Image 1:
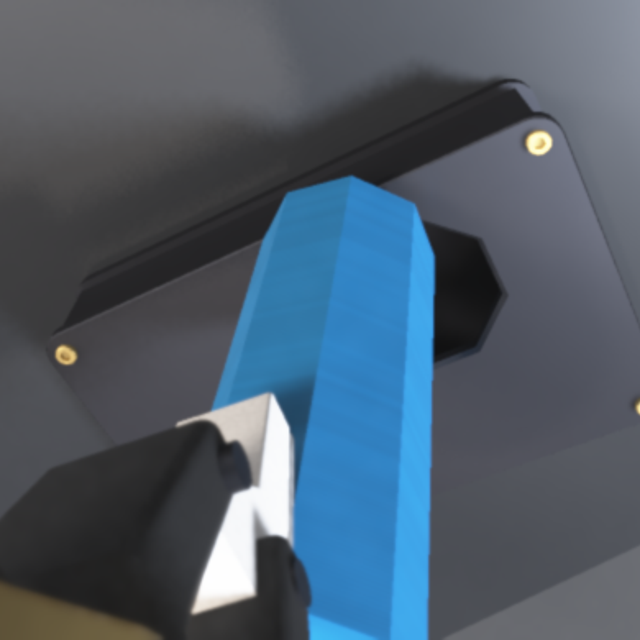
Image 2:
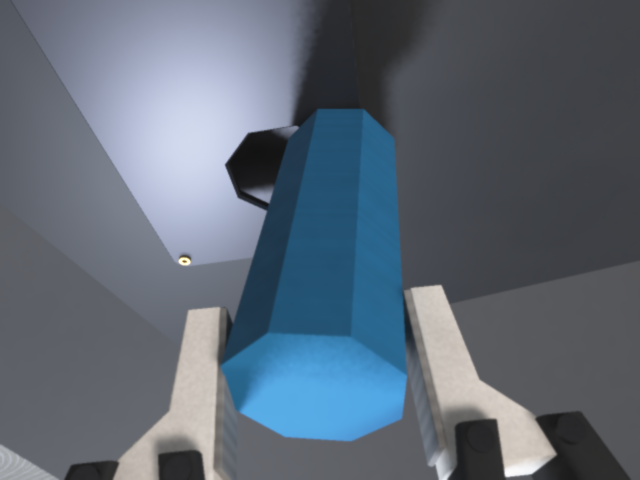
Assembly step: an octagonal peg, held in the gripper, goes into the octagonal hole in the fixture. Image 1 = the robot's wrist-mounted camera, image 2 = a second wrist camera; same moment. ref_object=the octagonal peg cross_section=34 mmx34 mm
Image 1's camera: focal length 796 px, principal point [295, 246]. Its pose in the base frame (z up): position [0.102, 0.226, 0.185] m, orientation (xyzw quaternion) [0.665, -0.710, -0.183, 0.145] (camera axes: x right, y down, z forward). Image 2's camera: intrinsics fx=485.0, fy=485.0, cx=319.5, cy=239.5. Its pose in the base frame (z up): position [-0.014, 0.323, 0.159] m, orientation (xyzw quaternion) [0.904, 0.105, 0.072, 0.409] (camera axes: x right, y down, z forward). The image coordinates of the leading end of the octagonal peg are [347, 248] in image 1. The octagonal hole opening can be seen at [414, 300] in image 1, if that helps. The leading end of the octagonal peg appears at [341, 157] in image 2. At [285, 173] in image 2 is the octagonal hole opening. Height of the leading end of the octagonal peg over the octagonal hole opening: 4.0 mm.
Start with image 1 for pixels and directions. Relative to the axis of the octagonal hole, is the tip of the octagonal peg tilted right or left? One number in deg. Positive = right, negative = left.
8

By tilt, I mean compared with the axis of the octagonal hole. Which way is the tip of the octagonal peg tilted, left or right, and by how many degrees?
Right, 8 degrees

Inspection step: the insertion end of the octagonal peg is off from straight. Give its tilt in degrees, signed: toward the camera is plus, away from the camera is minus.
9°

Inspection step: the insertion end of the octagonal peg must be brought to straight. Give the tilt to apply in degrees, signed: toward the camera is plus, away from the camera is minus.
-9°

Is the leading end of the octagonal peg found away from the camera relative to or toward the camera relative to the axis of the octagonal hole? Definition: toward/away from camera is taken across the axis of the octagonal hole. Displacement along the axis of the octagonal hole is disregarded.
toward

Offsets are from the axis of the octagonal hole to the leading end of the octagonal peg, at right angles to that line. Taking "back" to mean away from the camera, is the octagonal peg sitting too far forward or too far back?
too far forward

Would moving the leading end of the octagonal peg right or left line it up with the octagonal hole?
right

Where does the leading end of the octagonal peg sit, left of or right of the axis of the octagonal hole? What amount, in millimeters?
left, 13 mm

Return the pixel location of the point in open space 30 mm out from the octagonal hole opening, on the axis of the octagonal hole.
[429, 380]

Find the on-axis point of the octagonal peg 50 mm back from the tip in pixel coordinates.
[318, 432]

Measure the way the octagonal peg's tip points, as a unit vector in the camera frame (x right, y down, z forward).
[0.15, -0.60, 0.78]

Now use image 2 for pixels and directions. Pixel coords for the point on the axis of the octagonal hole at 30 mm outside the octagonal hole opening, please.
[284, 237]

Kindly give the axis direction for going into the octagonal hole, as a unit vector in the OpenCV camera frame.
[-0.04, -0.75, 0.66]

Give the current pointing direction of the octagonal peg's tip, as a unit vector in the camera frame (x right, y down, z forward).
[0.09, -0.63, 0.77]

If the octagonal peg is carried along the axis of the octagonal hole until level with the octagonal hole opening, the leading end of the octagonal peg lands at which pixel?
[340, 149]

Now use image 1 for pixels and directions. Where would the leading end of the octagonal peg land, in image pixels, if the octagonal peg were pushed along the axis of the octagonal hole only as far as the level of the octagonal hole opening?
[347, 240]

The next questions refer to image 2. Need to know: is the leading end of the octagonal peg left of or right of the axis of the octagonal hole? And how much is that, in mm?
right, 19 mm

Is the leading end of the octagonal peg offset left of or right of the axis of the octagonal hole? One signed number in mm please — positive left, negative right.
-19
